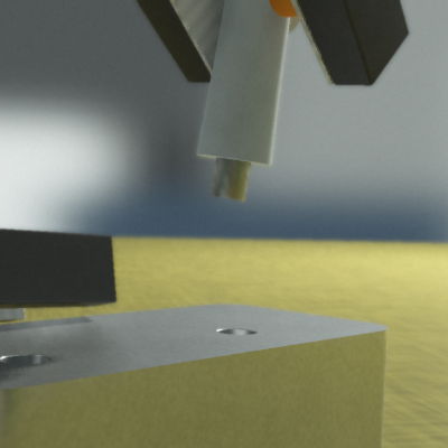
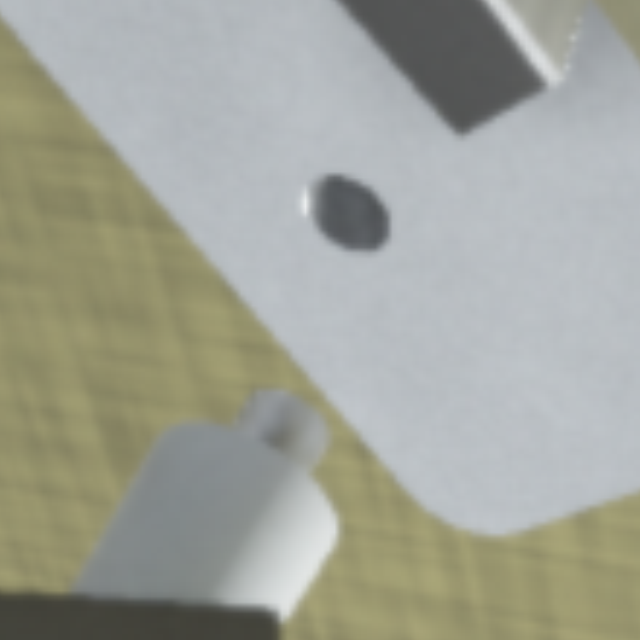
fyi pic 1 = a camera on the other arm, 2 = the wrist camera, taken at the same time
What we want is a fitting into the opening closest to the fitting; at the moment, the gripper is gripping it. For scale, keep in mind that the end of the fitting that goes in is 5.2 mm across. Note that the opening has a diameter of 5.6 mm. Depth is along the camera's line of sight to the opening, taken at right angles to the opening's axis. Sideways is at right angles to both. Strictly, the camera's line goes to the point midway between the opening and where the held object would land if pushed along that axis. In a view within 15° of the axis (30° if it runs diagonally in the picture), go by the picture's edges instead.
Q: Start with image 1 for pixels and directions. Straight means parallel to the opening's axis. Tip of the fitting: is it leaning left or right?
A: Left.

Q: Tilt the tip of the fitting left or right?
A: Right

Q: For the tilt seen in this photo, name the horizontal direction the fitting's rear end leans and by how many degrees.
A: Right, 7°

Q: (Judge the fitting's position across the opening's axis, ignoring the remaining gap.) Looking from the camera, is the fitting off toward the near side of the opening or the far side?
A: Far side

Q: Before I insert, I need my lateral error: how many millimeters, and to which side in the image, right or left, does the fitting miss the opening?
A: 2 mm, left

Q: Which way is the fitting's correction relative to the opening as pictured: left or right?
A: Right
